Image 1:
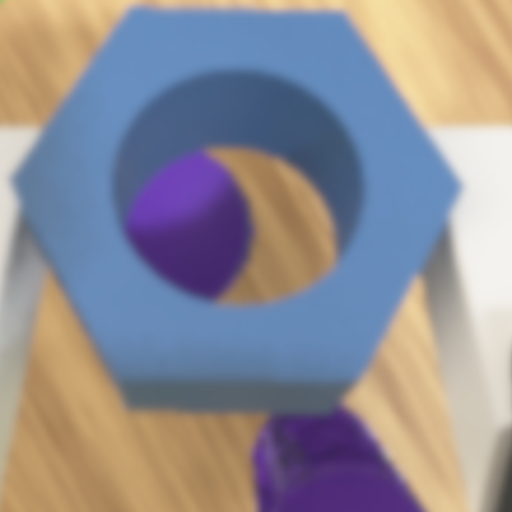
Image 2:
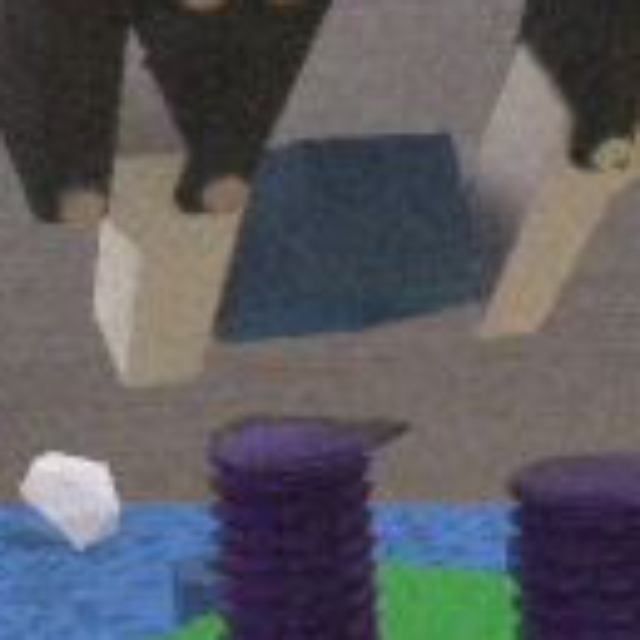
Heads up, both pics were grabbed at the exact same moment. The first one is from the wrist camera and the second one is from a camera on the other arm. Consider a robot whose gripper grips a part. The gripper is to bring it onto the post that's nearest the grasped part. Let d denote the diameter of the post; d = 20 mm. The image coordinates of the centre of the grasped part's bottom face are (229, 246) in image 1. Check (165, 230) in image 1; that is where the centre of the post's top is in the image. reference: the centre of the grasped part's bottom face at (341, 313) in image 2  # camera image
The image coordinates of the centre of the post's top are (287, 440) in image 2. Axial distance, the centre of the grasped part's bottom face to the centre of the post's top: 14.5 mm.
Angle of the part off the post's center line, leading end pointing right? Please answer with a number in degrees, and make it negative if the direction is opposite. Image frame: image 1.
-2.8
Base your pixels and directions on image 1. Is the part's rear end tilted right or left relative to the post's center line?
Right
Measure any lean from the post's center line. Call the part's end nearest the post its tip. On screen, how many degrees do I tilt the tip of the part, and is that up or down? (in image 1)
17.8°, up
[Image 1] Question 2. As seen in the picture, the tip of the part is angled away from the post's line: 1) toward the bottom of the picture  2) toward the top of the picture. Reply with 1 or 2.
1
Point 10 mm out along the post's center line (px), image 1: (159, 229)
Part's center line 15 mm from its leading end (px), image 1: (237, 191)
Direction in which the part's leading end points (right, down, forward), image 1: [-0.05, 0.31, 0.95]
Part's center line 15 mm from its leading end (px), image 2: (323, 188)
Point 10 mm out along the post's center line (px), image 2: (282, 356)
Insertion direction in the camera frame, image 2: [0.06, 0.98, 0.19]
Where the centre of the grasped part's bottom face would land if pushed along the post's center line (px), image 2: (347, 434)
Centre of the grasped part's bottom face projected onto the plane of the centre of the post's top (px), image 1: (229, 245)
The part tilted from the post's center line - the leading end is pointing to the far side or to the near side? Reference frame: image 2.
Near side
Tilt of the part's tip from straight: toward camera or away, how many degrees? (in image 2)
Toward, 17.5°
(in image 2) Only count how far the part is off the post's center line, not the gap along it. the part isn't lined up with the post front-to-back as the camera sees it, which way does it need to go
forward, toward the camera
